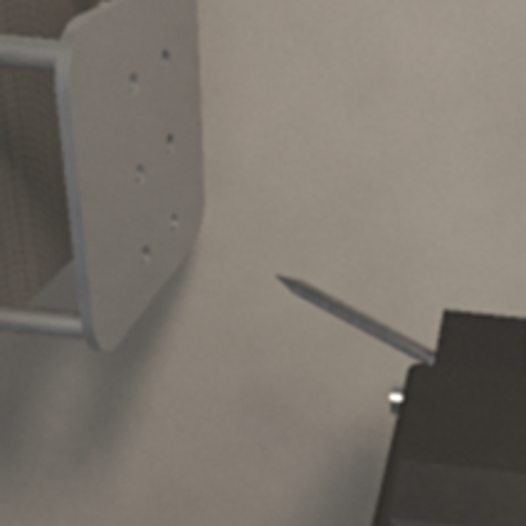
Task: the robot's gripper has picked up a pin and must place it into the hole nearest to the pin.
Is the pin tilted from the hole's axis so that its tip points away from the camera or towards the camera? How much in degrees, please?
Away, 3°
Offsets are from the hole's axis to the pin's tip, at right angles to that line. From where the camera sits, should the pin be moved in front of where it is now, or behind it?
behind
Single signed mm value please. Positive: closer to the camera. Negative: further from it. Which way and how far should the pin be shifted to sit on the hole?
-2
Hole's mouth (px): (145, 255)
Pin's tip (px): (276, 275)
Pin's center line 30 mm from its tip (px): (413, 348)
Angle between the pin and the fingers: 78°
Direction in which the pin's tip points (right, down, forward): [-0.88, -0.47, 0.07]
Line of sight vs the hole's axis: 71°
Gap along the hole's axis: 0.026 m
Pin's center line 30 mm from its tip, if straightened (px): (431, 291)
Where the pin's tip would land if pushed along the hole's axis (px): (141, 260)
